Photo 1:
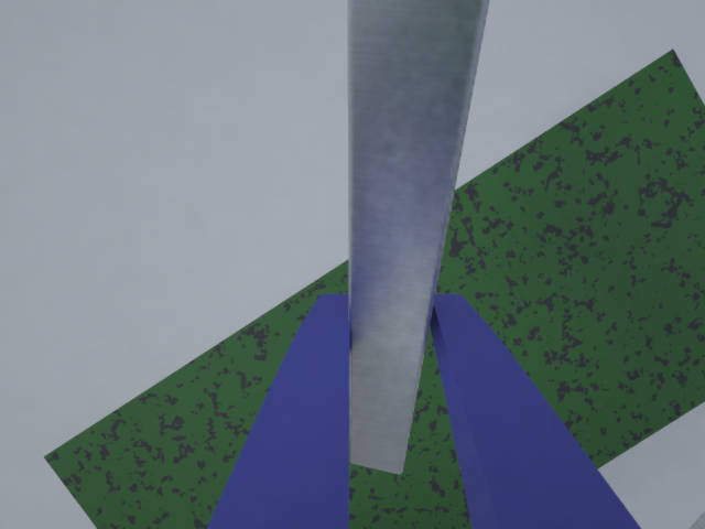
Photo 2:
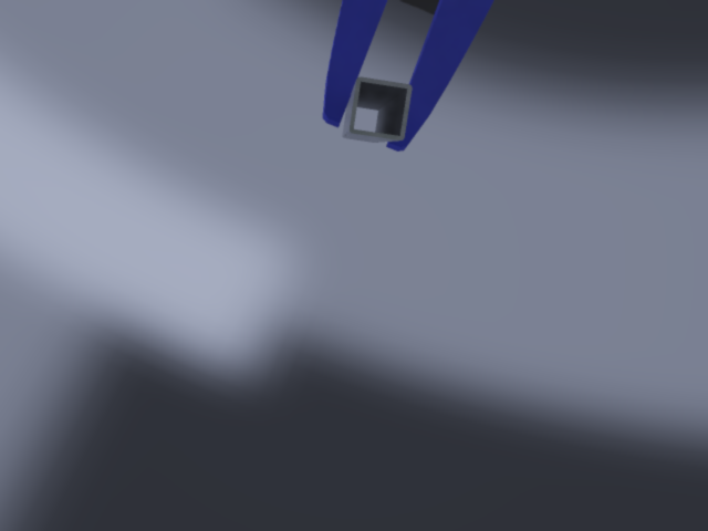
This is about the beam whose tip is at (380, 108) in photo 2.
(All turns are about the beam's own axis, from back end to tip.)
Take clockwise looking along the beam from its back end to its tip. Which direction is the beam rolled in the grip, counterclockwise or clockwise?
Clockwise
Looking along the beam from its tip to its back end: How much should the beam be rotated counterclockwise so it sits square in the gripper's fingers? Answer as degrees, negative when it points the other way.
-13.0
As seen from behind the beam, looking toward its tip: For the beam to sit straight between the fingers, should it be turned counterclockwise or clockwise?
Counterclockwise
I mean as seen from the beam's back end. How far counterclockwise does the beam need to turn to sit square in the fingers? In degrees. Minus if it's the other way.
13.0
